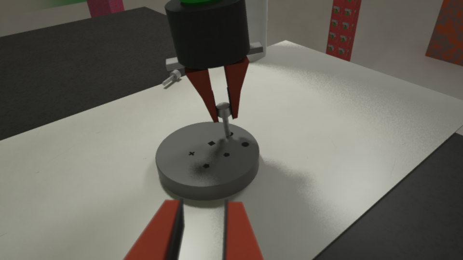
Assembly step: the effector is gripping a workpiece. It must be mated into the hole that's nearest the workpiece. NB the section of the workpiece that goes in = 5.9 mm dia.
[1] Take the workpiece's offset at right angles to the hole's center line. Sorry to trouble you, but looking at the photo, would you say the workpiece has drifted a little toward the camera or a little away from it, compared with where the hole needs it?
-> toward
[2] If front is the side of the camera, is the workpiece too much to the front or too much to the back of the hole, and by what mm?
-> Too much to the front, 4 mm.
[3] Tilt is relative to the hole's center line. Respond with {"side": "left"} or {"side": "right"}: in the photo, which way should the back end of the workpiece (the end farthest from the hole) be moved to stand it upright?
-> {"side": "right"}
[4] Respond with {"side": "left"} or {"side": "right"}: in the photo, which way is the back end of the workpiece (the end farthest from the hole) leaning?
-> {"side": "left"}
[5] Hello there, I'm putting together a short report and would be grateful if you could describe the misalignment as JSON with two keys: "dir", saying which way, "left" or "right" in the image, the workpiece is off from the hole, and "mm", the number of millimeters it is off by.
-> {"dir": "left", "mm": 2}
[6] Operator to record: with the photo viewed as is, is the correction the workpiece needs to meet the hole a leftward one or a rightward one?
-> Rightward
